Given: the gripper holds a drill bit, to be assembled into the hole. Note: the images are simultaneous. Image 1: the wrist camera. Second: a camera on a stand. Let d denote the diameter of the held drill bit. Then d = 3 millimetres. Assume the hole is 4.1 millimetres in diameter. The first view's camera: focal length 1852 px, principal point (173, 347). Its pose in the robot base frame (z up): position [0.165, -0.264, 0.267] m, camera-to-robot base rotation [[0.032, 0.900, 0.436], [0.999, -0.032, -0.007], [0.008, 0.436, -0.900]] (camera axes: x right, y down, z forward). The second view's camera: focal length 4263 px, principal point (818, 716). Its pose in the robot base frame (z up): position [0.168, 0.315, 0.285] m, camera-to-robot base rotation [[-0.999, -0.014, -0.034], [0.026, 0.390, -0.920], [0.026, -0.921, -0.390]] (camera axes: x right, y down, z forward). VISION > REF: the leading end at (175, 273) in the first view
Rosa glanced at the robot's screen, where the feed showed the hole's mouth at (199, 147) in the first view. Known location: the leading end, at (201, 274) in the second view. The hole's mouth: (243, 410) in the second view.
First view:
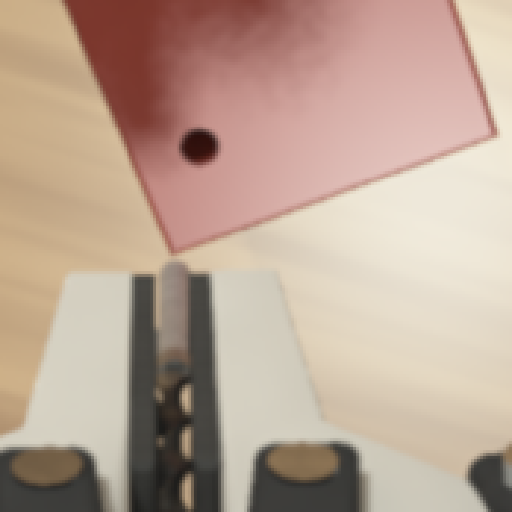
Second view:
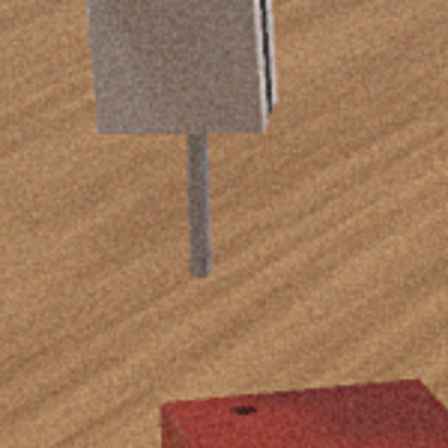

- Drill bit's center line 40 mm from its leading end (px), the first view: (174, 486)
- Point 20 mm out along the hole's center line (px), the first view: (204, 220)
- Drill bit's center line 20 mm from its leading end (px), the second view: (196, 136)
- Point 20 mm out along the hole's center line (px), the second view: (239, 275)
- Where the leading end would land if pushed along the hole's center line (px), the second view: (205, 403)
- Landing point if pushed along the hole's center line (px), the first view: (173, 200)

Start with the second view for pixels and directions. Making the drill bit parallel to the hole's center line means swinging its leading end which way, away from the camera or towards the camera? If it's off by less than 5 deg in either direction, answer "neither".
neither

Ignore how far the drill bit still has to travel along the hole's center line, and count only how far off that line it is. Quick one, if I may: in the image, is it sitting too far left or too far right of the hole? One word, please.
left

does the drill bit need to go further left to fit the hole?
no

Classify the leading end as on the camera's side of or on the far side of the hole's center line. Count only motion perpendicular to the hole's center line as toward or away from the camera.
Far side

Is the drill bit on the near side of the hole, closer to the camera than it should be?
No
